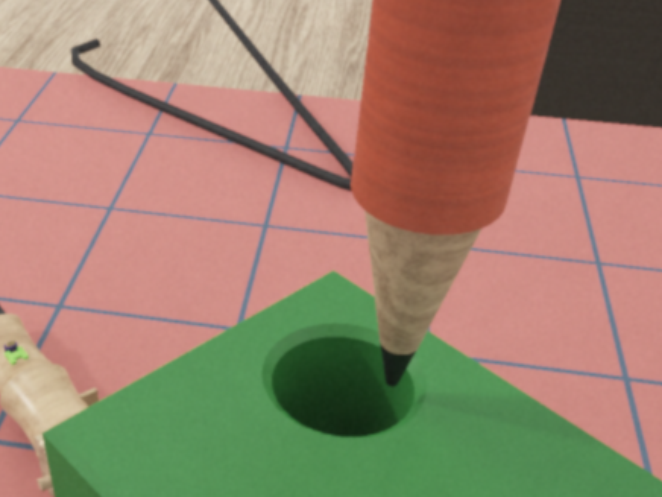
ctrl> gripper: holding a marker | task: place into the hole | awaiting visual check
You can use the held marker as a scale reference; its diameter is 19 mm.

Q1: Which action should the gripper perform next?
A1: Shift the marker 7 mm left and 2 mm farther from the camera. Then push it straight in.
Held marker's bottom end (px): (391, 382)
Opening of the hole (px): (343, 376)
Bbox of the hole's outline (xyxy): [272, 329, 416, 429]
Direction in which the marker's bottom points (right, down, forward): [-0.01, 0.74, 0.67]
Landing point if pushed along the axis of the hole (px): (389, 392)
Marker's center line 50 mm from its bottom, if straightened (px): (454, 59)
